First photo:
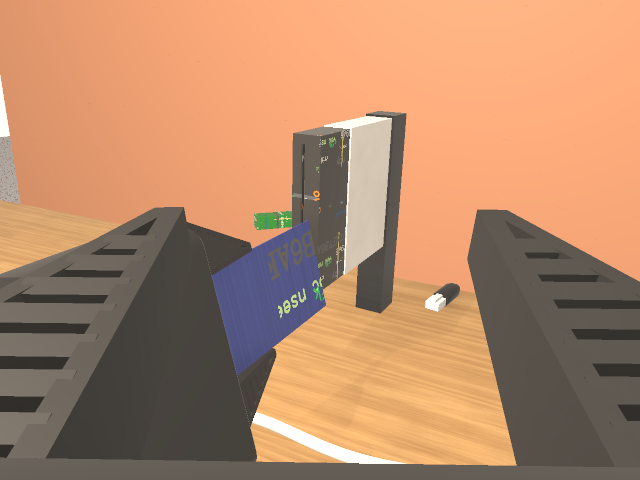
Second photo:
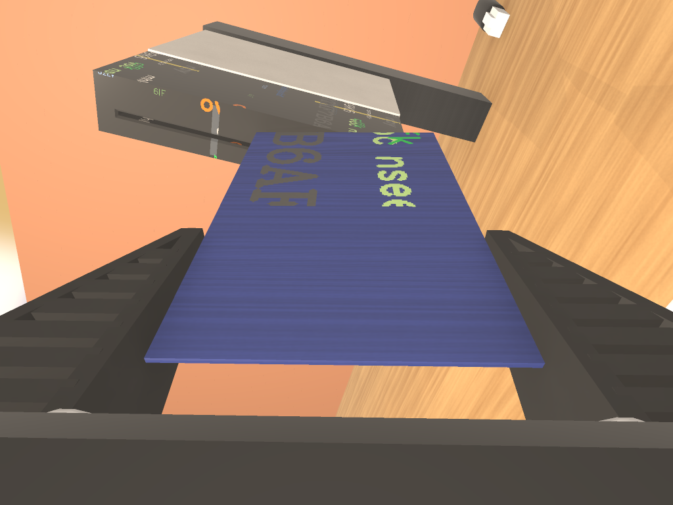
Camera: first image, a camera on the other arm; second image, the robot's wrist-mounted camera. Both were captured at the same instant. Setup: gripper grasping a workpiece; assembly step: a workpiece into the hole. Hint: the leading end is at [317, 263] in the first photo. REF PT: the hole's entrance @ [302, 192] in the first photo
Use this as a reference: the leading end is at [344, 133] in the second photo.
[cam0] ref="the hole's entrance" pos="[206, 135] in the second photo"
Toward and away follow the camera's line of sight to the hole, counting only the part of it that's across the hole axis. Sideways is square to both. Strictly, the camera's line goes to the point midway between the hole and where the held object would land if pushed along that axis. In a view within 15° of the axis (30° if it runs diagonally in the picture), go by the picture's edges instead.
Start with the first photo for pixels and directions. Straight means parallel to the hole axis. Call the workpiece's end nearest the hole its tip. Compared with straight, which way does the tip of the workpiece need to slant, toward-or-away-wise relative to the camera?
Away from the camera
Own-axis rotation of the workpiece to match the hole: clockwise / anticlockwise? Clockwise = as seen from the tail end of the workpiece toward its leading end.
clockwise
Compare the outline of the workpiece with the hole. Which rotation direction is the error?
Counterclockwise
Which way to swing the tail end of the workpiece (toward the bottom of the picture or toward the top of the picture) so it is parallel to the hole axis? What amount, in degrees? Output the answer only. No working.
0°
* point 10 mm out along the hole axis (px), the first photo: [293, 195]
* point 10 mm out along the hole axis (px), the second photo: [195, 146]
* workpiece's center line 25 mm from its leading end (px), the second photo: [344, 168]
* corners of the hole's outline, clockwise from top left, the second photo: [120, 112], [288, 153], [287, 157], [120, 116]
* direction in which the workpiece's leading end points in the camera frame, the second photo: [0.02, -0.60, 0.80]
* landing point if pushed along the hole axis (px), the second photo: [344, 132]
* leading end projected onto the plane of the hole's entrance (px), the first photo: [317, 262]
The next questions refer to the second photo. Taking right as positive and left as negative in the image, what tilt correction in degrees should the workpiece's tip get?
3°
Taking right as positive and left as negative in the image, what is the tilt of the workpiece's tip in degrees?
-3°
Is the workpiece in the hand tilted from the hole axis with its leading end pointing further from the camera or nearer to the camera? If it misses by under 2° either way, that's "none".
none
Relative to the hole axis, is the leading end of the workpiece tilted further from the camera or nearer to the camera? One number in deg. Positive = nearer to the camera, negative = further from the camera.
1
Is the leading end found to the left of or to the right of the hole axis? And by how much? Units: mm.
right, 36.2 mm
